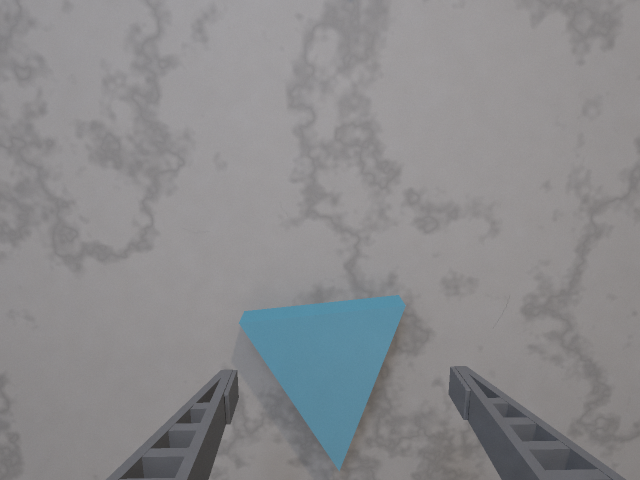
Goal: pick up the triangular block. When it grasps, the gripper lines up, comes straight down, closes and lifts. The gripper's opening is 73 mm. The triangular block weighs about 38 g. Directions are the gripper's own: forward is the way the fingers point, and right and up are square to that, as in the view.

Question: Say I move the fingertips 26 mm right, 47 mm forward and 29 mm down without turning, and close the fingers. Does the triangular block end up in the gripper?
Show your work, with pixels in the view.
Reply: Open fingertips: (314, 381) and (464, 379)
Their height above the table: 7 mm
Way in: a finger hits the triangular block at (311, 399).
Answer: No
